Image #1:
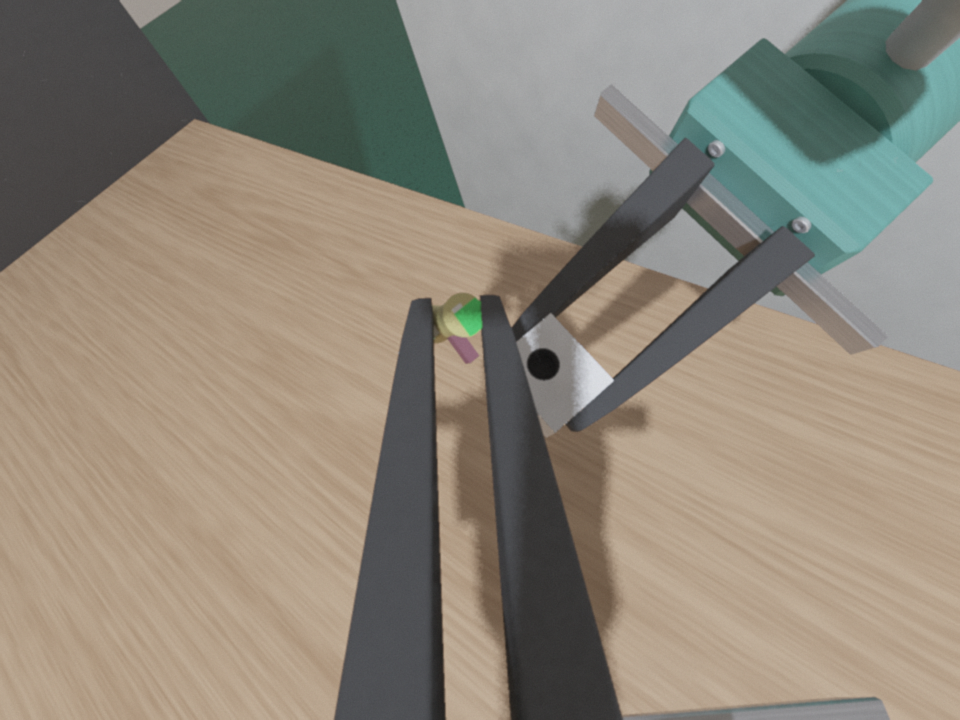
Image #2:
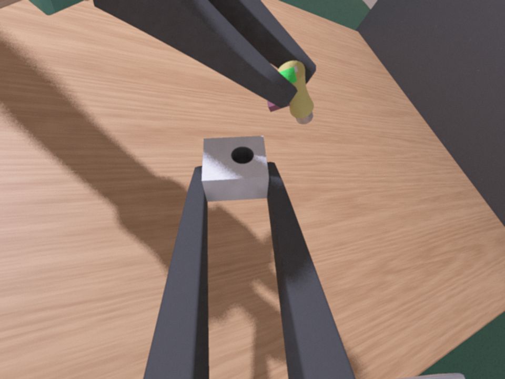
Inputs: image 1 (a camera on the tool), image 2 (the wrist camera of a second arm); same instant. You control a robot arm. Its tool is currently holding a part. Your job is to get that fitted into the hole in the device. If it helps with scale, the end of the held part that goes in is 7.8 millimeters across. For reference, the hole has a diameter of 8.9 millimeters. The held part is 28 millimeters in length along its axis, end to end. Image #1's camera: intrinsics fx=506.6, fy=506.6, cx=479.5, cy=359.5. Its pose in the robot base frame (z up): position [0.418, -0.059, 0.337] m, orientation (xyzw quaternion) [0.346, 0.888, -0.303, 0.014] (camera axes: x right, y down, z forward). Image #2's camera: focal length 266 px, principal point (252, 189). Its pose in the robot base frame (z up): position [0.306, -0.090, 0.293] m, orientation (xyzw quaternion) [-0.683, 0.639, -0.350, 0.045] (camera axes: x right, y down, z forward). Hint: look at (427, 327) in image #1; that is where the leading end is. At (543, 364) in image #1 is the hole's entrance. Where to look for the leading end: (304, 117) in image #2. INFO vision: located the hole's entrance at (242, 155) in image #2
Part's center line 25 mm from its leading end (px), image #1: (459, 316)
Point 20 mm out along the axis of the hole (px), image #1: (555, 346)
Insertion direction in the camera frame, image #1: [-0.02, 0.23, 0.97]
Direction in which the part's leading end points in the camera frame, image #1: [-0.40, 0.04, 0.92]
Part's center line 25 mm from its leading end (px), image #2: (292, 78)
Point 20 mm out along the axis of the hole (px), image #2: (241, 117)
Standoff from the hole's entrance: 2.5 mm
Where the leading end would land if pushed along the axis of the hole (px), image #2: (303, 121)
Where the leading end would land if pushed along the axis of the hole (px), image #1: (428, 329)
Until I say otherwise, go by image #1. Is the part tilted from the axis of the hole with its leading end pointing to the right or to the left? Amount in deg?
Left, 23 deg
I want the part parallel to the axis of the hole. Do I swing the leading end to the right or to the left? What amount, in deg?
Right, 23 deg
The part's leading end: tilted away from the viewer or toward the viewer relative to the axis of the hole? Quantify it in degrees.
Away, 8 deg
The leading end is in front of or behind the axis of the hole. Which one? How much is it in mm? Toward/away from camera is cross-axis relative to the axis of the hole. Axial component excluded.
Behind, 5.7 mm
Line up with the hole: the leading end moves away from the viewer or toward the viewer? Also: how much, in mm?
Toward, 5.7 mm
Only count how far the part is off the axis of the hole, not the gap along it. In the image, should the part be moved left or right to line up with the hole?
Right
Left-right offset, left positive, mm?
34.0 mm
